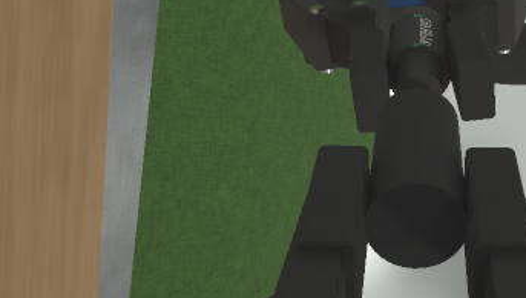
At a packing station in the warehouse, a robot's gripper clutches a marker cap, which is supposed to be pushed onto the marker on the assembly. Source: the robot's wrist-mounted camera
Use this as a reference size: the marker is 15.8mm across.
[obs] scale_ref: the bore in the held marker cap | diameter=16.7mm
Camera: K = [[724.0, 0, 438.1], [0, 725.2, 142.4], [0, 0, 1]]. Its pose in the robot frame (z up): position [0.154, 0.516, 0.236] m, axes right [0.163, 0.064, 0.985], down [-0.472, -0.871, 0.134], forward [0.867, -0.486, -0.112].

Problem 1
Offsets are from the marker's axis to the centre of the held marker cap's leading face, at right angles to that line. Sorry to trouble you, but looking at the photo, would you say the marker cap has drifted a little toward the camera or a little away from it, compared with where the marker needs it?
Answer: toward

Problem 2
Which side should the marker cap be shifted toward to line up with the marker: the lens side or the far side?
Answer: the far side

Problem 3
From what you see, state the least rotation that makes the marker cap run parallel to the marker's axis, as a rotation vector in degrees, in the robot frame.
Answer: [0, 0, 0]

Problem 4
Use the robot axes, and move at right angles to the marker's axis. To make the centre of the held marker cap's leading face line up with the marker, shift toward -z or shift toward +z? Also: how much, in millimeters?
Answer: +z, 0.5 mm

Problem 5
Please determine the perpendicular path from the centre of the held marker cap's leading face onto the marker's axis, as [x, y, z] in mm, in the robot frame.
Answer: [0.1, -8.8, 0.5]

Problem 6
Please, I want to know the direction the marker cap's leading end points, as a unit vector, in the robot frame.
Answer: [0.98, 0.00, -0.18]
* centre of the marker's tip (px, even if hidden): (418, 107)
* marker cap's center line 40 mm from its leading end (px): (416, 220)
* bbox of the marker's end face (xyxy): [409, 100, 426, 115]
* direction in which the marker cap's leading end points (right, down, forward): [-0.02, -0.49, 0.87]
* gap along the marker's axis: 27.1 mm
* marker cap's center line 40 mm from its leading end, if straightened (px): (416, 220)
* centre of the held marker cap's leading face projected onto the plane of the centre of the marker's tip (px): (418, 78)
